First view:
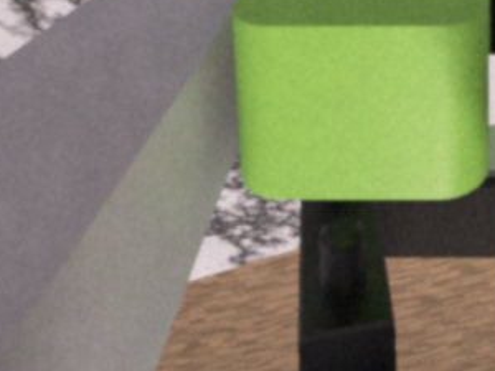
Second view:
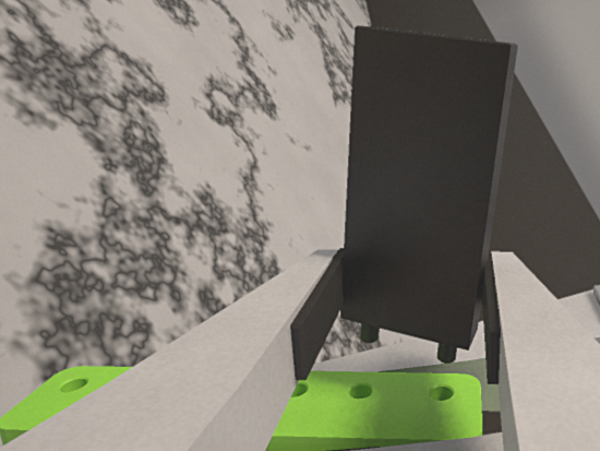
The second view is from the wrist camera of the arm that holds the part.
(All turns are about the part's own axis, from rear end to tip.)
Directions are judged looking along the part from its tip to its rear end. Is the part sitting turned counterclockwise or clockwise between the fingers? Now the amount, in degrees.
counterclockwise, 13 degrees
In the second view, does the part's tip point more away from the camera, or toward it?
away
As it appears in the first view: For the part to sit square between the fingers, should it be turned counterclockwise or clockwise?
clockwise
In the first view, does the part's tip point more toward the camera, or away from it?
toward
